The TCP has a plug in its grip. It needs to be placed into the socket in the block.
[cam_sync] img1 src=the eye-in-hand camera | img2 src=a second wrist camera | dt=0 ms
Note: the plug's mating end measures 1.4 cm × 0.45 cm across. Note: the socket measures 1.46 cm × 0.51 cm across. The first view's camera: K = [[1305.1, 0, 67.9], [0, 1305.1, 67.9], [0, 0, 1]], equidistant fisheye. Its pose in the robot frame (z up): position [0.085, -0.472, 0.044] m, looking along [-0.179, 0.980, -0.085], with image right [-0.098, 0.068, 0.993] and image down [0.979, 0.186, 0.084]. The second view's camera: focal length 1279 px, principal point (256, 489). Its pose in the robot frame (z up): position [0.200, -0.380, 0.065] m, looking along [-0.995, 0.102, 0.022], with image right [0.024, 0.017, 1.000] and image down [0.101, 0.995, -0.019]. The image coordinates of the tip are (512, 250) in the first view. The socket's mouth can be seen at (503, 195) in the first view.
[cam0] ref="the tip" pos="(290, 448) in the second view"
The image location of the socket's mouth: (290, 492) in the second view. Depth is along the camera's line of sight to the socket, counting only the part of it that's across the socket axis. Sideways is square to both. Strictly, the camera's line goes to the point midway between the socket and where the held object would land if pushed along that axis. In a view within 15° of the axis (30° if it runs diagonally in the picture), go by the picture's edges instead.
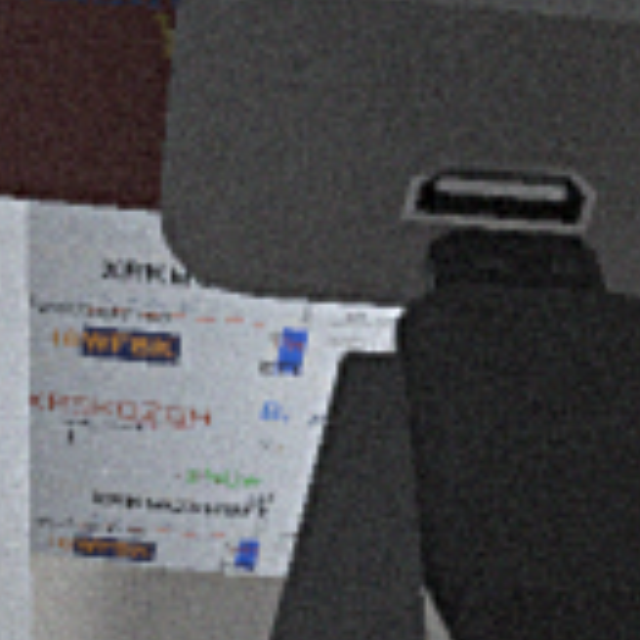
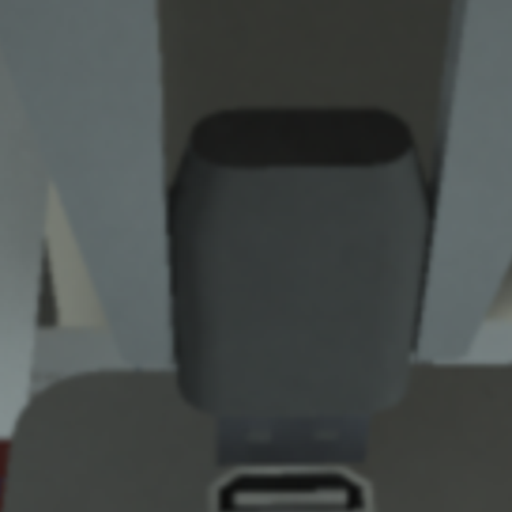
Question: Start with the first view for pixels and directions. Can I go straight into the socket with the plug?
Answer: Yes. It's lined up and straight, so push it straight in.
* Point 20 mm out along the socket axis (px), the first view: (540, 371)
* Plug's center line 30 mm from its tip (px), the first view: (572, 563)
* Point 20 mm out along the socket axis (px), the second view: (296, 346)
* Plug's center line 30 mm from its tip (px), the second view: (299, 189)
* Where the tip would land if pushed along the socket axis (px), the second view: (288, 493)
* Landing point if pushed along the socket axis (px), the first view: (500, 196)

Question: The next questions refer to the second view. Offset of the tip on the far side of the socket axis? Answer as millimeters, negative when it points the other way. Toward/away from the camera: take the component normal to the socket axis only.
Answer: -0.1

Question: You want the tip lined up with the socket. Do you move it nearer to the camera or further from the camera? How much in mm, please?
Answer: Further, 0.1 mm
